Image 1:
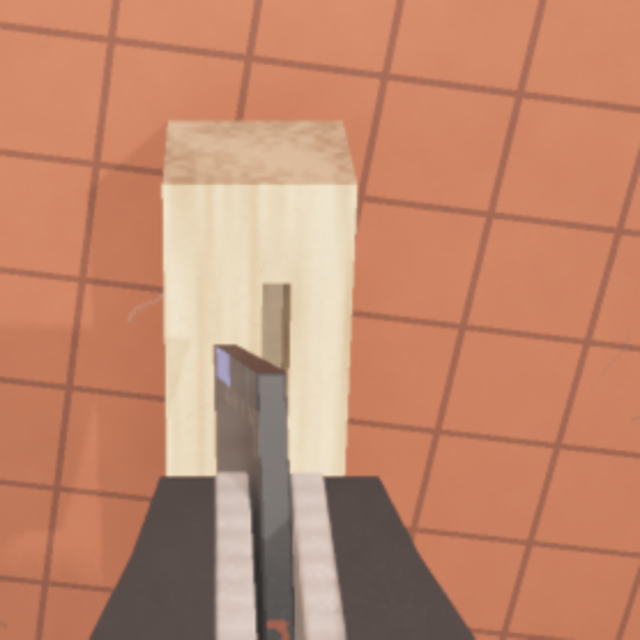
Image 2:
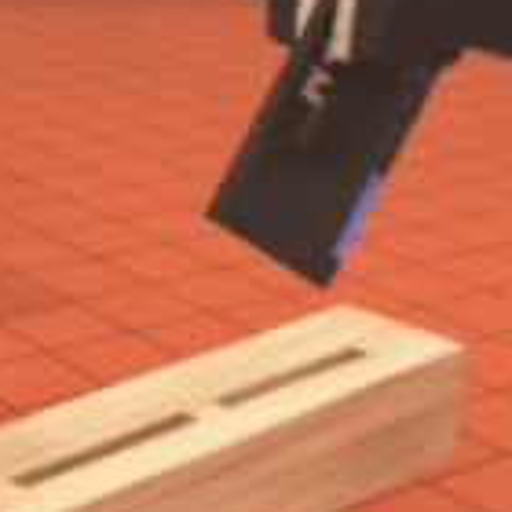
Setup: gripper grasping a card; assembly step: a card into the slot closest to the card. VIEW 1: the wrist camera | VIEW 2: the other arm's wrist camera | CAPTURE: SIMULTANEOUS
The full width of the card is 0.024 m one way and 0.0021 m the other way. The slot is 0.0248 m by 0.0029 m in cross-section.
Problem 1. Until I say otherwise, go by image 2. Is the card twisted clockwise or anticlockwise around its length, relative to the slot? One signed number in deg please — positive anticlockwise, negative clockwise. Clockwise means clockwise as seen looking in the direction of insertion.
0
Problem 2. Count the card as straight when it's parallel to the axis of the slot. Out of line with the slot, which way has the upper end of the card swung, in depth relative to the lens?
Away from the lens
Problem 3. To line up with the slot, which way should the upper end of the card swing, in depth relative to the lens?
Toward the lens
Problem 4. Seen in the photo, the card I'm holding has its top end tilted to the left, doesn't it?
No
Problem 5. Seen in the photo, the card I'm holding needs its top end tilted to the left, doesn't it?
Yes
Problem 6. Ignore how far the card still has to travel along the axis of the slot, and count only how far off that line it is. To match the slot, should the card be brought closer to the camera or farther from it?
Closer
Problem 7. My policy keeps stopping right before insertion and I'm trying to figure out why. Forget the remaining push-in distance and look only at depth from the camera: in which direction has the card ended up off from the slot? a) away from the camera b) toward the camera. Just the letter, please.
a
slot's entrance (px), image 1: [274, 389]
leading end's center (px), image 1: [227, 480]
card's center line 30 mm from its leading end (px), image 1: [273, 555]
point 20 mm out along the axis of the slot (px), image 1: [285, 536]
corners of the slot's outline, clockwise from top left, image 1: [262, 283], [291, 283], [286, 489], [259, 489]
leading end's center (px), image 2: [267, 255]
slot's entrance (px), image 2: [293, 376]
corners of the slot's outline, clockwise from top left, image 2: [209, 401], [352, 346], [371, 353], [229, 409]
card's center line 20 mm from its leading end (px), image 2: [351, 96]
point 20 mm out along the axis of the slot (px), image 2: [306, 205]
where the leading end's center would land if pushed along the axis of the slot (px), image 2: [260, 364]
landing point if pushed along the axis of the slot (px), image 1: [226, 390]
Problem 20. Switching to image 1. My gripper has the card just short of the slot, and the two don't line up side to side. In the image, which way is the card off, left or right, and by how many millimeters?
Left, 4.9 mm
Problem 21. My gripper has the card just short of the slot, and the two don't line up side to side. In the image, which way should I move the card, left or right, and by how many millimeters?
Right, 4.9 mm
